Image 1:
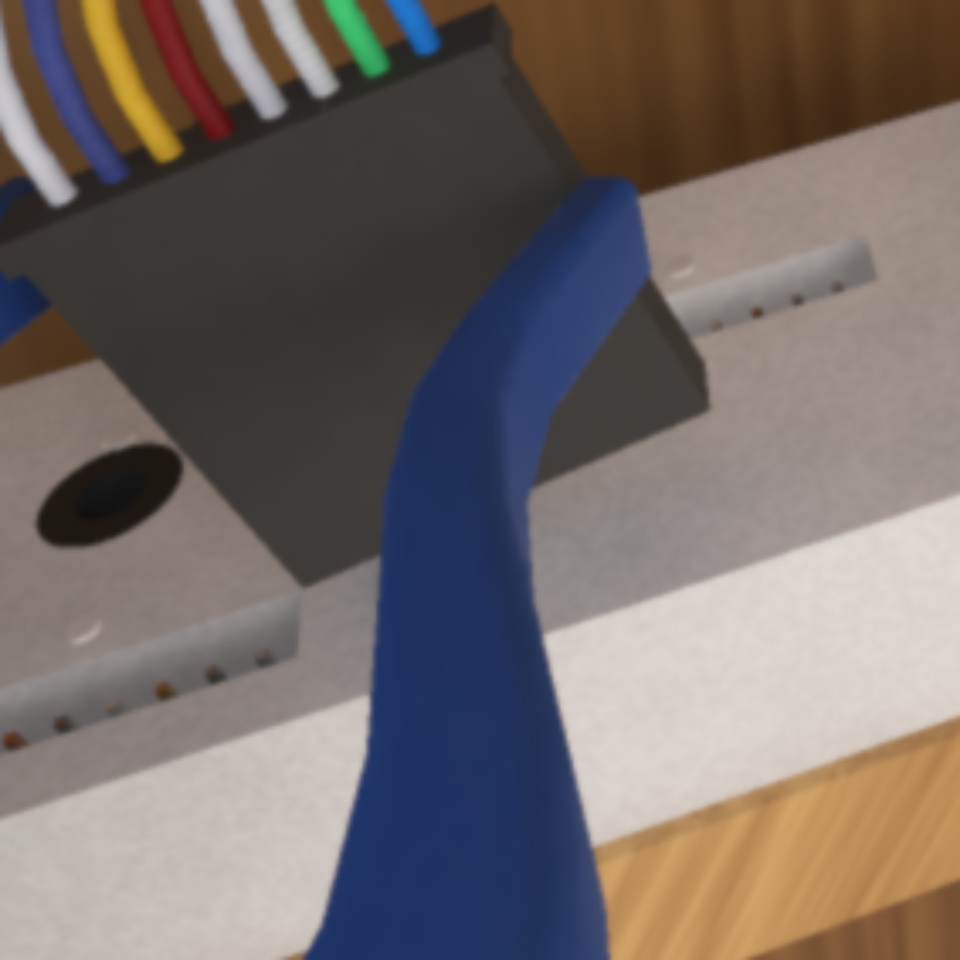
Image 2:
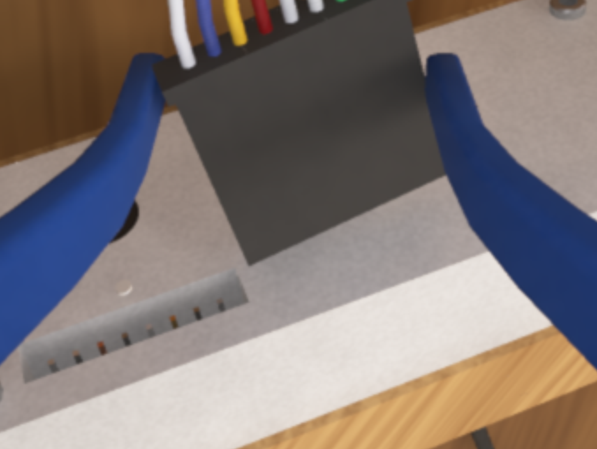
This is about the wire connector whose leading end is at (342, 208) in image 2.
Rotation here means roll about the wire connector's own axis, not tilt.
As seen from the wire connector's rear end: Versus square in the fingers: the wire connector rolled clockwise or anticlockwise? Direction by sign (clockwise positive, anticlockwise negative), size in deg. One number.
-19
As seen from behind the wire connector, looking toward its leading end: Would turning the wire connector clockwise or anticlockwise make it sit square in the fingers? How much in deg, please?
Clockwise, 19 degrees
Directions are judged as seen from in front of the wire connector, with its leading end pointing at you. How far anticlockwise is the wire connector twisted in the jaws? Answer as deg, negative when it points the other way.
-19
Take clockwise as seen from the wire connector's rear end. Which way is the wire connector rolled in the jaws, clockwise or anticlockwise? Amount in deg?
Anticlockwise, 19 degrees
